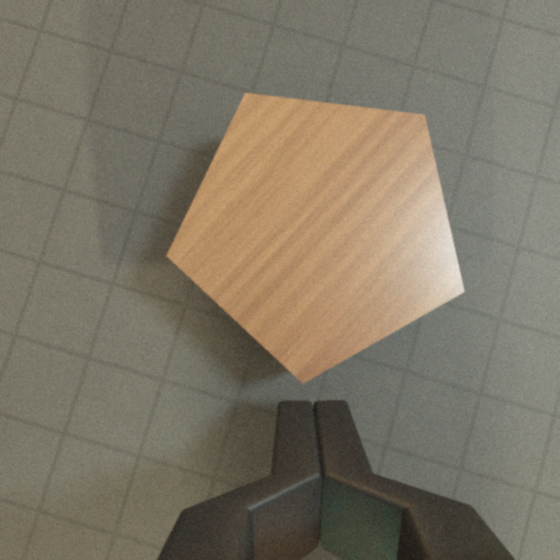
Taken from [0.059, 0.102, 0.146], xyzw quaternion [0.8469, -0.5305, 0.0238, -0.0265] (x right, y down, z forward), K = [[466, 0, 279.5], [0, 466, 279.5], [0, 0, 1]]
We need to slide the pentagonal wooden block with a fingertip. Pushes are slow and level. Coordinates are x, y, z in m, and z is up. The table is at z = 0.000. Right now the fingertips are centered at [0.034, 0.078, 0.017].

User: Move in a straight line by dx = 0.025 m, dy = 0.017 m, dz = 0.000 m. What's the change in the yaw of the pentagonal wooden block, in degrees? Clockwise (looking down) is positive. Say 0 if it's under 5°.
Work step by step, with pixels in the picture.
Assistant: The push goes from [311, 435] to [294, 323].
In the picture, it goes mostly up.
The center of mass is at [316, 235].
The push's line passes left of the center of mass.
Pushing up, left of the center of mass, turns it clockwise.
Answer: 11
